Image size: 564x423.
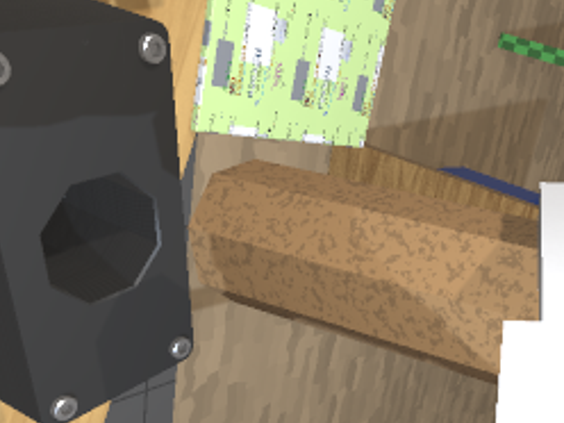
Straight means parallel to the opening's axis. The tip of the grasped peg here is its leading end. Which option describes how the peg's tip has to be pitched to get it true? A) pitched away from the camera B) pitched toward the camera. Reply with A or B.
B

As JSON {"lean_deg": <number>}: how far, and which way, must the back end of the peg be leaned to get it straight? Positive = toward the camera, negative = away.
{"lean_deg": -4.7}

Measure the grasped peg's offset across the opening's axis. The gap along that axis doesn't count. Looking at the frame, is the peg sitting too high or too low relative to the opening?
Too high

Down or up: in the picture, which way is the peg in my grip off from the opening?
up

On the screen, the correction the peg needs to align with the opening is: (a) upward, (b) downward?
(b) downward

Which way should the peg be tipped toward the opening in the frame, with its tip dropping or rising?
rising

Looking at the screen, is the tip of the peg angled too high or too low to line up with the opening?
Too low

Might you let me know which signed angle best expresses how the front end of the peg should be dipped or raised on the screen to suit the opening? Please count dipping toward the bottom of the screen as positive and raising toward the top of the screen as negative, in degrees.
-6.3°
